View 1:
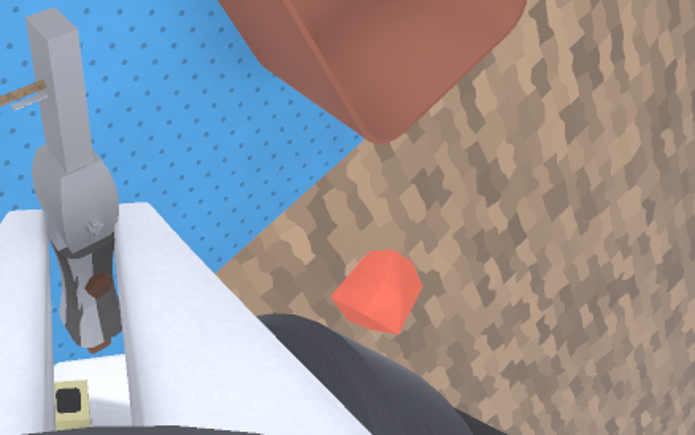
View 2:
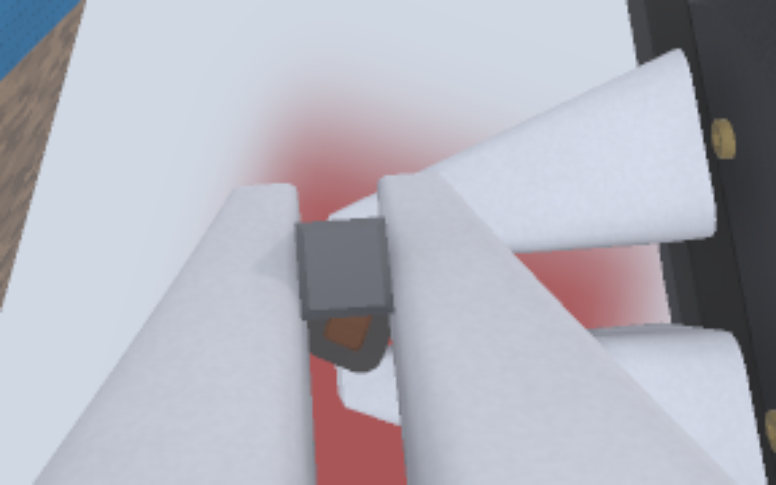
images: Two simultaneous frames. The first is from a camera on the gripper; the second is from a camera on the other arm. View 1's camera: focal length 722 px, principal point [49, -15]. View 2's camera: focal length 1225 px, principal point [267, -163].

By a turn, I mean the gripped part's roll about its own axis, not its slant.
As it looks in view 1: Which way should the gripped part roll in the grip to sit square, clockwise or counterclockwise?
clockwise
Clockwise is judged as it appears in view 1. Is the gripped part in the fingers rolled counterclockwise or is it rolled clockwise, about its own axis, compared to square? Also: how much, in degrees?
25° counterclockwise
